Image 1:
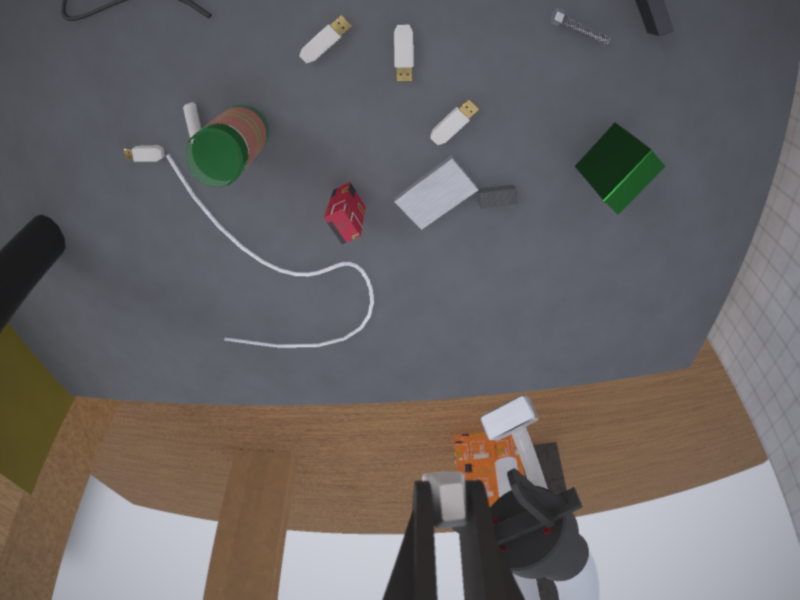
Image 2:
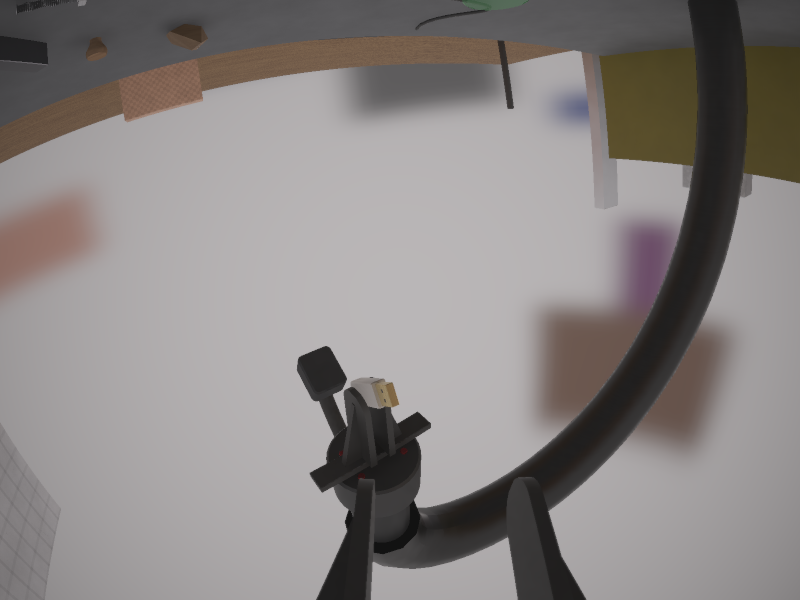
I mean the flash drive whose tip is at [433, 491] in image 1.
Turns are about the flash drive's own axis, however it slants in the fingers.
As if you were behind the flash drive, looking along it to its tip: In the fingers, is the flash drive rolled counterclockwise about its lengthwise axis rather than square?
Yes
